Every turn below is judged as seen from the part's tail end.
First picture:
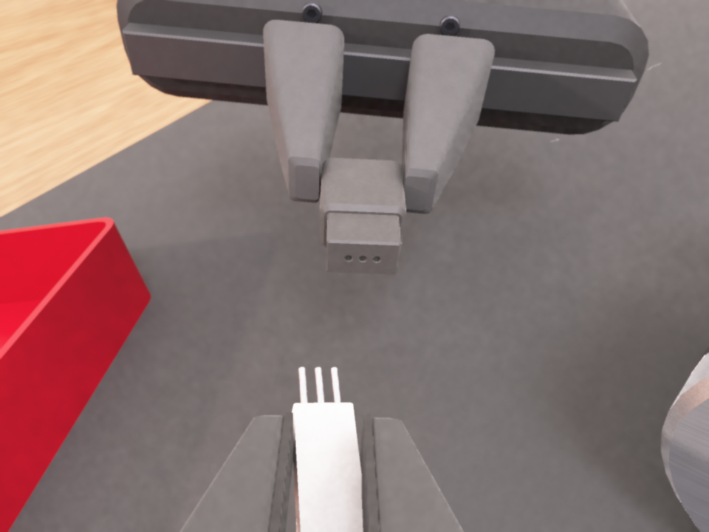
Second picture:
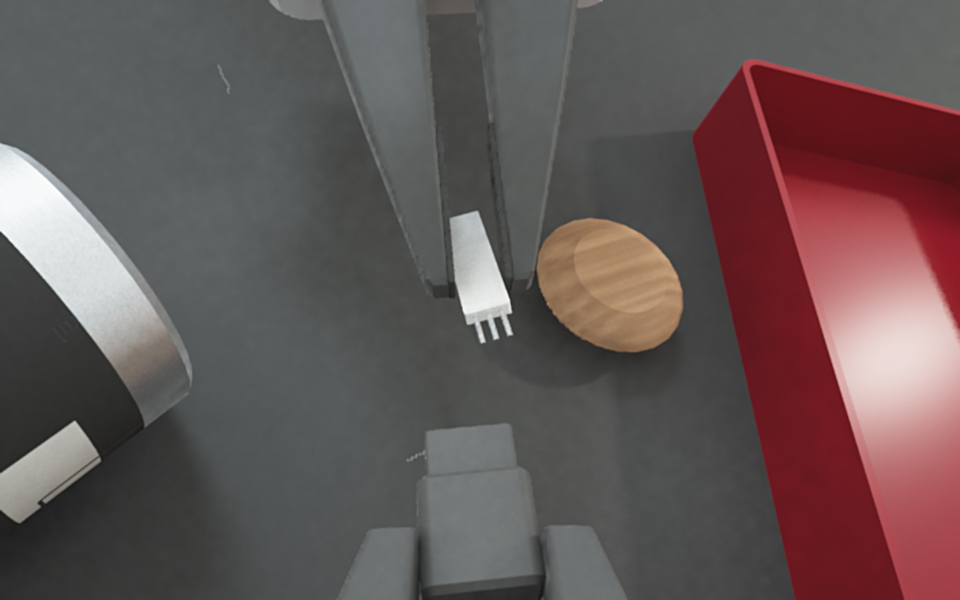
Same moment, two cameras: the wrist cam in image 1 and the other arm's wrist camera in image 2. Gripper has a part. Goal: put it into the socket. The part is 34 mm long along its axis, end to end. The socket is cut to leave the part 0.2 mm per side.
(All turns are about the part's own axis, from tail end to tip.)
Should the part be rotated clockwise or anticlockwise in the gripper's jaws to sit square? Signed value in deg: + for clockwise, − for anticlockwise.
-9
